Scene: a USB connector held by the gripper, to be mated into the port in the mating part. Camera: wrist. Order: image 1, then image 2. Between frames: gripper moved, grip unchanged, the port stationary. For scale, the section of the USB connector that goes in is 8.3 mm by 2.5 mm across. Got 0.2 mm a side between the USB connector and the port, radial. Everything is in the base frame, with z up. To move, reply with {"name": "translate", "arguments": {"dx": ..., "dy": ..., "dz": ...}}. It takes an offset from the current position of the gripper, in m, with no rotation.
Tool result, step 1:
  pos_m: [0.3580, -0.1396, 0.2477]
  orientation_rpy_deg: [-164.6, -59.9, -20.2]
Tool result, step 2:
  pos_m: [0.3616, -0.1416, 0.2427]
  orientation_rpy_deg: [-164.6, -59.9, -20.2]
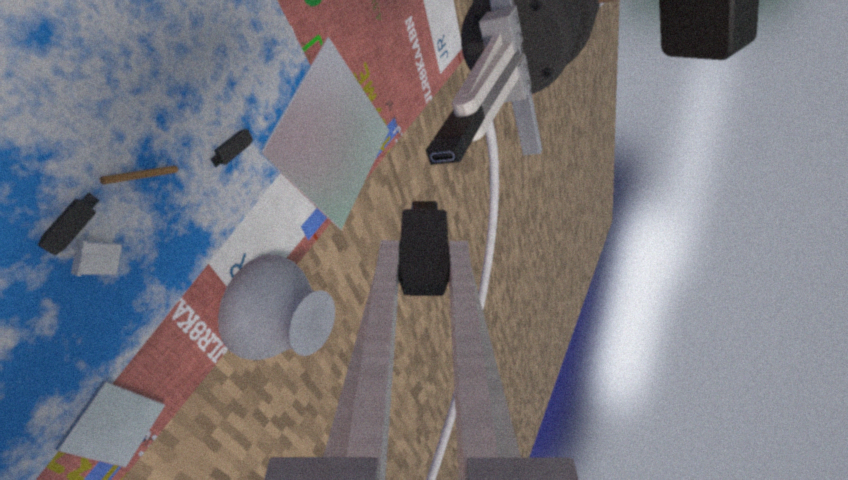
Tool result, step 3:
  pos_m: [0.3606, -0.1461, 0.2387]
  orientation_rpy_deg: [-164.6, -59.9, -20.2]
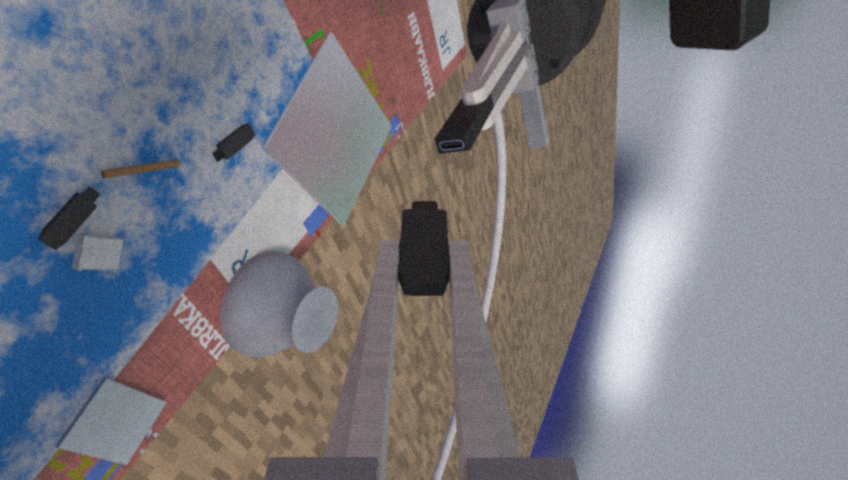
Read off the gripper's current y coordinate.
-0.1461 m
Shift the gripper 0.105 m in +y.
{"name": "translate", "arguments": {"dx": 0.0000, "dy": 0.1050, "dz": 0.0000}}
